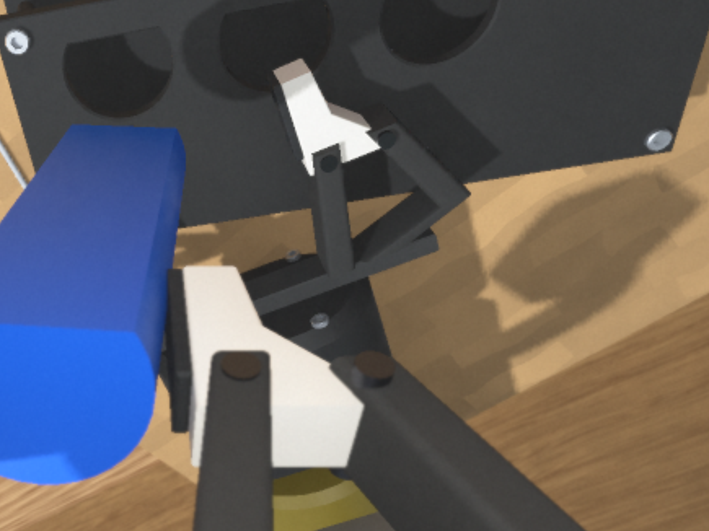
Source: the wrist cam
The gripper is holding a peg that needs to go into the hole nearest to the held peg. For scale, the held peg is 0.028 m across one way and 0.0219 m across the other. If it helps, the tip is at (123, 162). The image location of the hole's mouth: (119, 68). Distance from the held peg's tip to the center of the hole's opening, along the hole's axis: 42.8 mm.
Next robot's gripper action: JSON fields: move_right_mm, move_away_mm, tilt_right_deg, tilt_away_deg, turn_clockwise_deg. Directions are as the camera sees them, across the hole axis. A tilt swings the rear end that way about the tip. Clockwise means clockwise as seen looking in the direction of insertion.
{"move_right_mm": -1.1, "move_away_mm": -4.3, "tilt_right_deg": 6, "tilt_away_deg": 13, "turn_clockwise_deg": -11}
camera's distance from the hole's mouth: 21.3 cm
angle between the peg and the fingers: 14°
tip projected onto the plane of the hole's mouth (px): (123, 84)
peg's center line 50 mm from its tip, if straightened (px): (123, 301)
